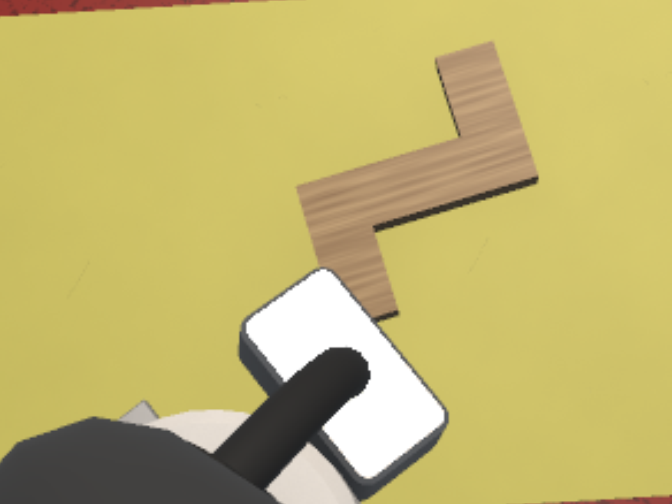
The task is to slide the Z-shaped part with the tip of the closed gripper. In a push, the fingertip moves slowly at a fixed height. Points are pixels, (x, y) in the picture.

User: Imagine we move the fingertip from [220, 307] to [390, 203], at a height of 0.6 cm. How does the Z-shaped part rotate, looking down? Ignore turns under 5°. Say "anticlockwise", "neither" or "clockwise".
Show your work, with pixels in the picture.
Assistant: In the picture, it goes mostly right.
The center of mass is at [417, 185].
The push's line passes through the center of mass.
Pushing right, through the center of mass, slides it with almost no turn.
Answer: neither
